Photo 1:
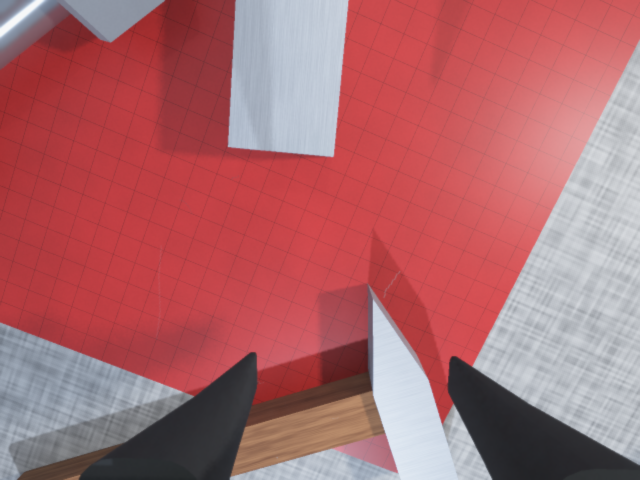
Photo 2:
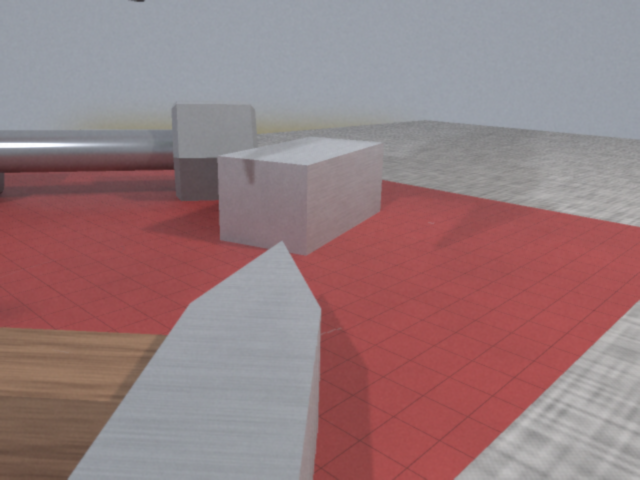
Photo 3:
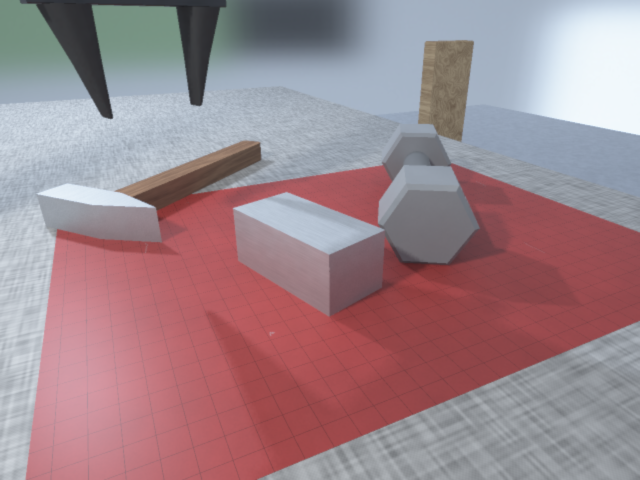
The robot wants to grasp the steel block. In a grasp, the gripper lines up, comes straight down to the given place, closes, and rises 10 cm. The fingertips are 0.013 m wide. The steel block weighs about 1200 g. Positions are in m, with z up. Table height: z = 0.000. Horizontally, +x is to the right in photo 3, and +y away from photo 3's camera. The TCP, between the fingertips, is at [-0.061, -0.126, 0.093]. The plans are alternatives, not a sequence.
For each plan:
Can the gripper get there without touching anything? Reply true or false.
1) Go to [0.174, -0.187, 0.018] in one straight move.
false
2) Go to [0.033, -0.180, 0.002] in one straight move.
false
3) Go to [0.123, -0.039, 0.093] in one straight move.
true
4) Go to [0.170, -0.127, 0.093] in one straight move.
true
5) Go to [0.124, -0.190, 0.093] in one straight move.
true
